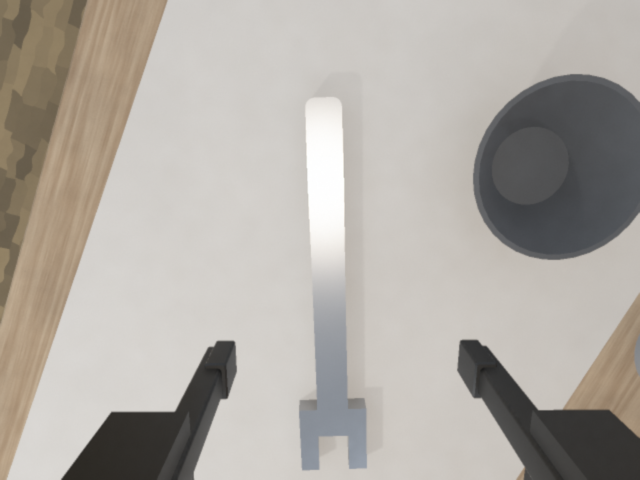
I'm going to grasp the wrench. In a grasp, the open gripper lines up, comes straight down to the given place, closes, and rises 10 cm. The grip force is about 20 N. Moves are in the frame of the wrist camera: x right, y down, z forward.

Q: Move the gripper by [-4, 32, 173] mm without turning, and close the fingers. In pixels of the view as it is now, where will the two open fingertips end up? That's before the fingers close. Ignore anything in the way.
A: [276, 337] and [377, 336]

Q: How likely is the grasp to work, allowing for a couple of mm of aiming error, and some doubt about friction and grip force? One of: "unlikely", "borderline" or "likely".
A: likely

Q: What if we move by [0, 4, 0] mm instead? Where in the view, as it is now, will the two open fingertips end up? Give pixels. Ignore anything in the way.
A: [236, 369] and [457, 368]

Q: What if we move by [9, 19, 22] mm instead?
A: [269, 391] and [462, 390]

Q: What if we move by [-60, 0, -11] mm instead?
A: [38, 365] and [277, 364]

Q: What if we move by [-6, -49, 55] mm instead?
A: [246, 218] and [407, 218]
